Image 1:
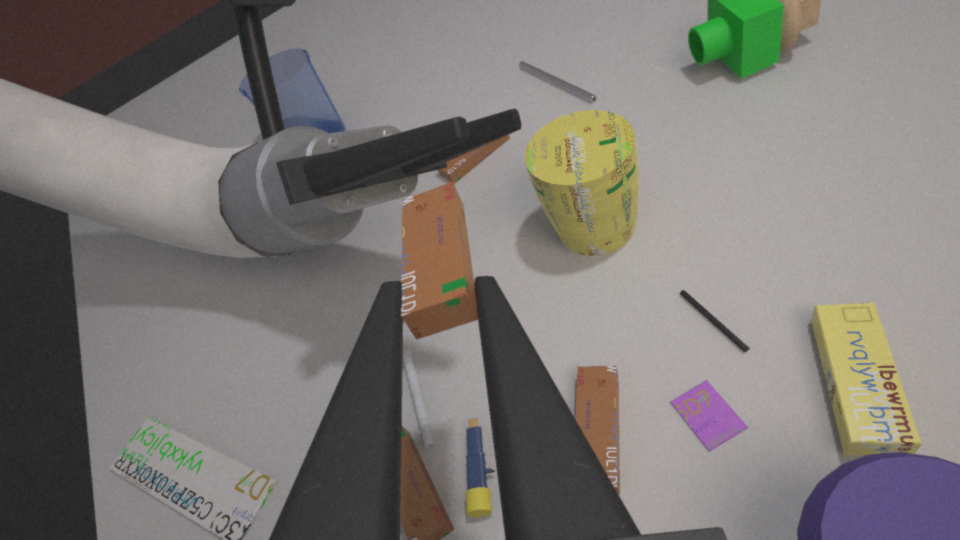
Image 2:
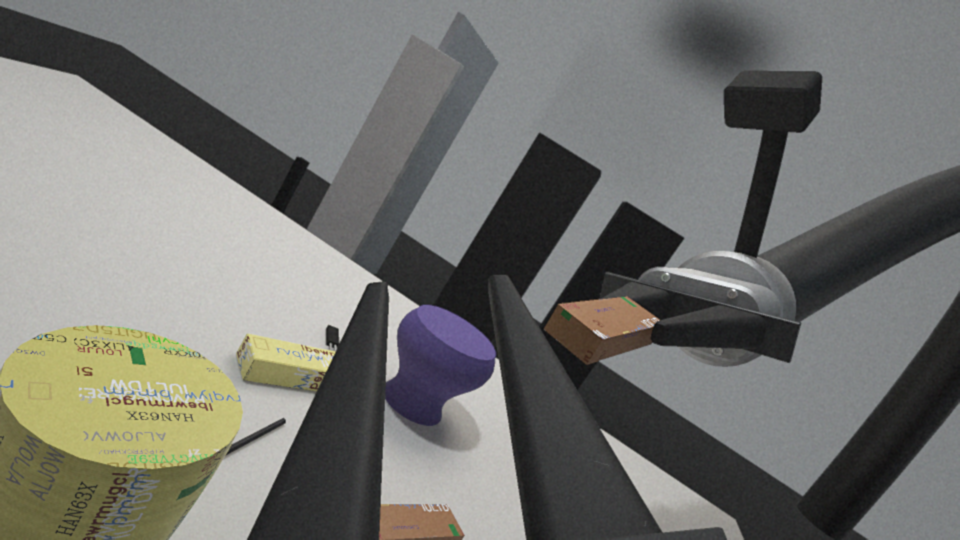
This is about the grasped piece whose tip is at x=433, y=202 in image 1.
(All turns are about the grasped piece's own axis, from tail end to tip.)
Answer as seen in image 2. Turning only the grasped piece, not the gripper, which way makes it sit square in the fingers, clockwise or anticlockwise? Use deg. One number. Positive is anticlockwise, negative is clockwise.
+20
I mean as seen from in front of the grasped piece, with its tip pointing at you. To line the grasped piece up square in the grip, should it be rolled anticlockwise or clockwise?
anticlockwise
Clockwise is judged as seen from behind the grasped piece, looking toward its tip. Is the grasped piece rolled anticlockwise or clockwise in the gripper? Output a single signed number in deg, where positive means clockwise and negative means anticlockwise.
-20
